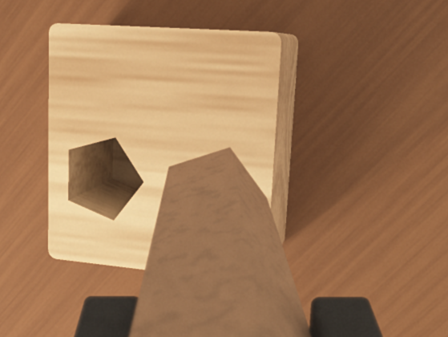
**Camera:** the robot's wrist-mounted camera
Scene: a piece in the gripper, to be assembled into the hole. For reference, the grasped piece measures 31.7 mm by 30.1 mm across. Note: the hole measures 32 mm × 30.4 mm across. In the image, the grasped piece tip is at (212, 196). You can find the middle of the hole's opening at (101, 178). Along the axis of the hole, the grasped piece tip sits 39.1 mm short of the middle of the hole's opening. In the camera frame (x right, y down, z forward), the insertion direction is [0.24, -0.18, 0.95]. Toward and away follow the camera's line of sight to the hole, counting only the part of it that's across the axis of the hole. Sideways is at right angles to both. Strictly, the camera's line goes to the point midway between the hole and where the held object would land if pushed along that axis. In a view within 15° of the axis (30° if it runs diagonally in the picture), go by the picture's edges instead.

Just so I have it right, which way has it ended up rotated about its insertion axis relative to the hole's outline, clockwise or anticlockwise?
Anticlockwise
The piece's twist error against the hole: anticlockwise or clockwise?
The twist error is anticlockwise.
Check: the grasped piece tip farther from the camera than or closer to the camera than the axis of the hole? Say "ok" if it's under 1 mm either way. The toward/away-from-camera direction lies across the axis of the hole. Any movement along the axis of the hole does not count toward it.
Closer
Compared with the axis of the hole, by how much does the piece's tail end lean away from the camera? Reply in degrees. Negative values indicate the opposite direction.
-10
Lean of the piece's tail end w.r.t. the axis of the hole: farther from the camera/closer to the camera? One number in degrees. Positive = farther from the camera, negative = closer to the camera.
-10
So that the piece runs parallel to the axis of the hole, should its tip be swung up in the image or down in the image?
Down
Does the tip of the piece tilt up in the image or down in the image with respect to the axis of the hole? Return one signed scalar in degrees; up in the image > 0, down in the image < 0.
10
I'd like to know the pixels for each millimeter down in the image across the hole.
2.6
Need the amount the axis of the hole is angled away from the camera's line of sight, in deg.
24°
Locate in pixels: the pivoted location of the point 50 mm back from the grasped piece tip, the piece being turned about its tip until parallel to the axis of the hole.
(167, 237)
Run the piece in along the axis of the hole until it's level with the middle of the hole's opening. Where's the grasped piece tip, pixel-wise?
(236, 175)
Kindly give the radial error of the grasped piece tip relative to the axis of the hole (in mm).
52.0 mm
